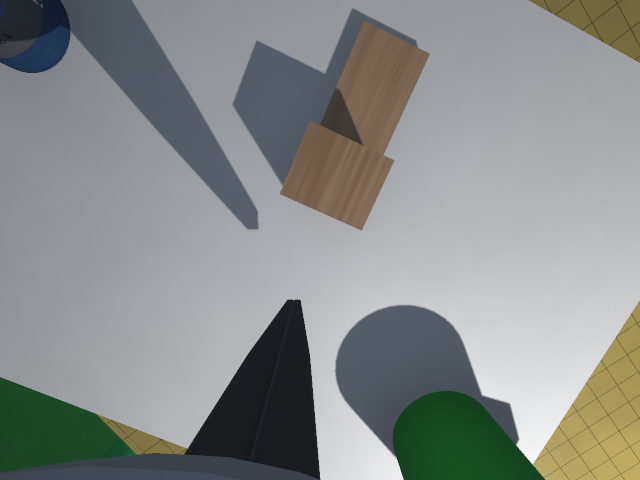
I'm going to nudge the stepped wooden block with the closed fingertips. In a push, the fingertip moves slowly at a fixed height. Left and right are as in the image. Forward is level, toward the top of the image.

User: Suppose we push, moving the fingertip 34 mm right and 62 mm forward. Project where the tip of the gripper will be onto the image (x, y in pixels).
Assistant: (358, 194)

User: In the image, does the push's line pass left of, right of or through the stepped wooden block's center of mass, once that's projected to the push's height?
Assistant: Right of it

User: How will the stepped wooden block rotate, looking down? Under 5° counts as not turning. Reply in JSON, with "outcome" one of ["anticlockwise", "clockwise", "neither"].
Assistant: {"outcome": "anticlockwise"}

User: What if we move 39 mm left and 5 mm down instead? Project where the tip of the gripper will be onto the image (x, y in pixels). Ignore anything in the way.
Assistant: (226, 305)

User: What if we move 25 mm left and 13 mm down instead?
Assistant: (255, 300)
